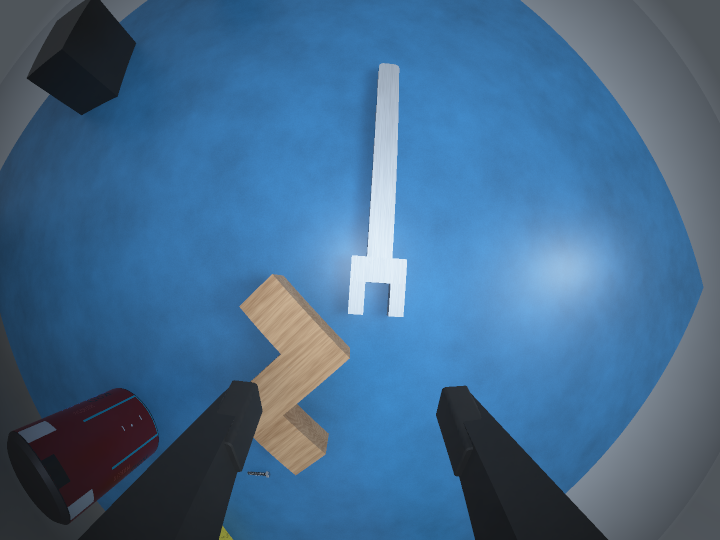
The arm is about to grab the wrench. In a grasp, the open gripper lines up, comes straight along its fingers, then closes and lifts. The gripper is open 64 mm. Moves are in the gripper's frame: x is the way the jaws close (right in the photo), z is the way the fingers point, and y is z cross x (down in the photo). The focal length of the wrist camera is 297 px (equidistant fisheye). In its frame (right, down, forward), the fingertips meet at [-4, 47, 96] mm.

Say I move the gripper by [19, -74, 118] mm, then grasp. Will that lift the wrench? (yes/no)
yes

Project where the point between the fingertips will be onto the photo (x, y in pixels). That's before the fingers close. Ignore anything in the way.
[384, 181]

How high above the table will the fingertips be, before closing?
9 mm
